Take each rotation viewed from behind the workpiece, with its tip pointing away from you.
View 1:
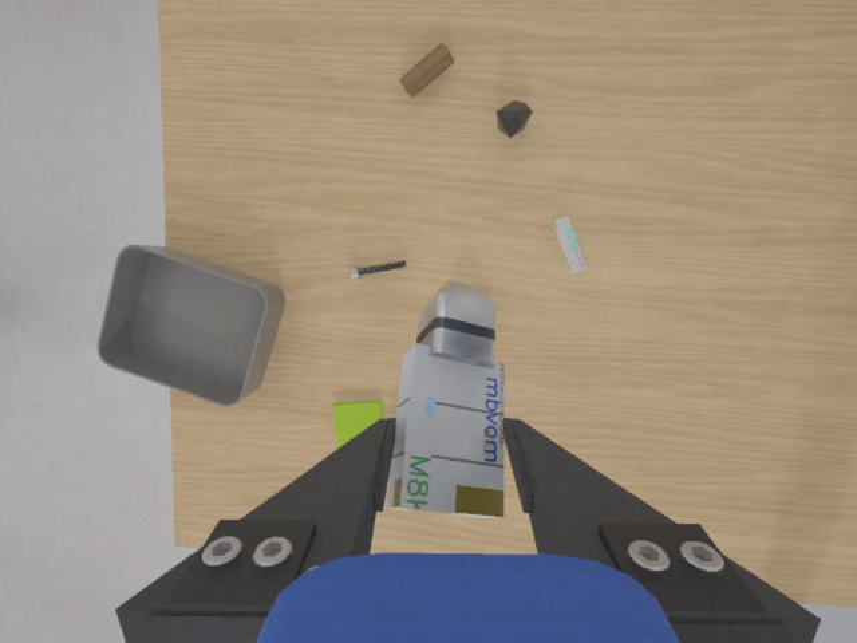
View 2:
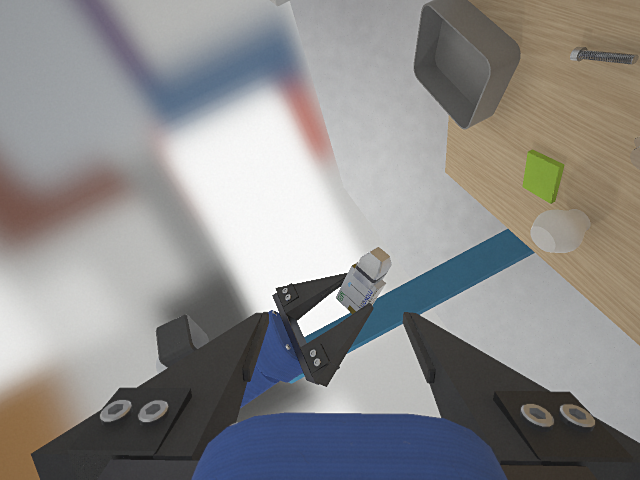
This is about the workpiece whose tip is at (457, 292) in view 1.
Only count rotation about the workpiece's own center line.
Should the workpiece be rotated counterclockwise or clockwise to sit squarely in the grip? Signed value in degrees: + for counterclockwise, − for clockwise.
+22
